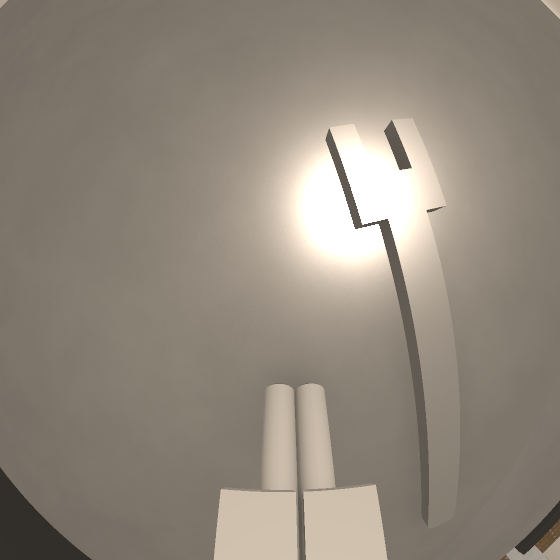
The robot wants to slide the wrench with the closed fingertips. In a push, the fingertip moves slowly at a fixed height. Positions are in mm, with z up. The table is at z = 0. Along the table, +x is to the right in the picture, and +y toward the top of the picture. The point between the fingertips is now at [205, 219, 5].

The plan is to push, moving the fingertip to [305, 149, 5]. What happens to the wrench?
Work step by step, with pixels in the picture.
The push goes from [294, 392] to [462, 478].
In the picture, it goes mostly right.
The center of mass is at [431, 349].
The push's line passes below the center of mass.
Pushing right, below the center of mass, turns it counterclockwise.
Answer: It slides, and turns counterclockwise by about 15° (seen from above).

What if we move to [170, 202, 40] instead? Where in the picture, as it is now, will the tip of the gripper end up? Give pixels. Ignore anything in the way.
[193, 473]

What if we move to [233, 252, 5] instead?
[365, 312]

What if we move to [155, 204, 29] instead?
[162, 445]

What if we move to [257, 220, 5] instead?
[410, 382]

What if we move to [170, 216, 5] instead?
[212, 396]
